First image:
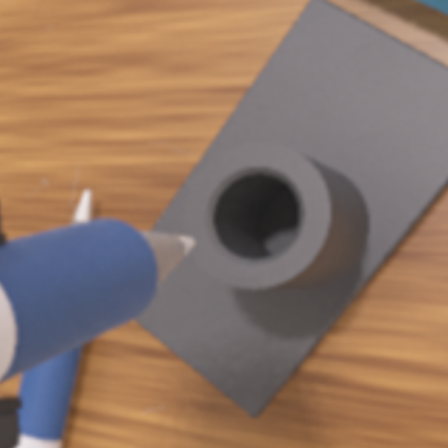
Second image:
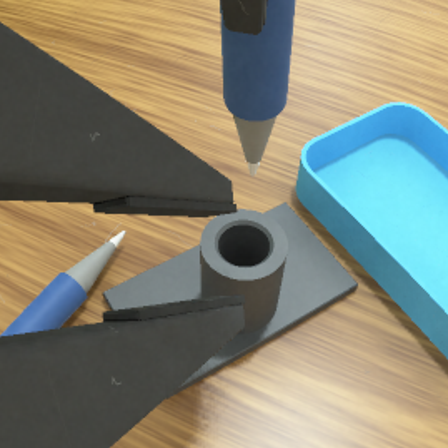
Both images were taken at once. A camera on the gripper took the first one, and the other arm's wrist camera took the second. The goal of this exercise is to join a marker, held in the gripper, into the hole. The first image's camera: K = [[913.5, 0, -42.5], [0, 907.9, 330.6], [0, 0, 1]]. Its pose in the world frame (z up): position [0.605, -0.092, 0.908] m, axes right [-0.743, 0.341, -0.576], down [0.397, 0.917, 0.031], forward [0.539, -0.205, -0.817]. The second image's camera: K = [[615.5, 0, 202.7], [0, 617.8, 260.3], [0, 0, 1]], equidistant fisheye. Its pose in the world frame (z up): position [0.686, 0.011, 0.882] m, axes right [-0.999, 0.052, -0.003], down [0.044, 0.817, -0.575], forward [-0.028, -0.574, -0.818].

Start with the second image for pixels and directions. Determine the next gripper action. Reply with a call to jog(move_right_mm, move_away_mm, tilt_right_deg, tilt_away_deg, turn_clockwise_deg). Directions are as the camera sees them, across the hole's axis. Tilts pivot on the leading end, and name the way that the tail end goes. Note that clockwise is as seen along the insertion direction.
jog(-1.0, 10.0, 2, 10, 0)

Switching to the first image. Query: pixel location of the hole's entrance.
(253, 216)

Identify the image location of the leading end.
(190, 242)

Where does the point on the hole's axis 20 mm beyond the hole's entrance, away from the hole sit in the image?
(226, 209)

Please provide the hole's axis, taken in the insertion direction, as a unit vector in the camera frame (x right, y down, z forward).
[0.58, -0.03, 0.82]

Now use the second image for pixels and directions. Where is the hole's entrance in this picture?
(244, 243)

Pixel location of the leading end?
(252, 173)

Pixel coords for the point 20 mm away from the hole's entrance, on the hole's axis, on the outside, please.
(246, 212)

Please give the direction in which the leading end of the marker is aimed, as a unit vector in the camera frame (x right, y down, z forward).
[0.05, 0.43, 0.90]

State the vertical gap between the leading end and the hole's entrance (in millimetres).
53 mm

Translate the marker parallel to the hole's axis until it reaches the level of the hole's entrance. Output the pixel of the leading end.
(244, 262)

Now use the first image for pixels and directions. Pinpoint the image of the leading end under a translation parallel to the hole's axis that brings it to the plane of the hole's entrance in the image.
(267, 252)

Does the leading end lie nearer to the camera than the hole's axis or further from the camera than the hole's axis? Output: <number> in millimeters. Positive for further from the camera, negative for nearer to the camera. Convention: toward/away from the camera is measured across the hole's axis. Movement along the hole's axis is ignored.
-6
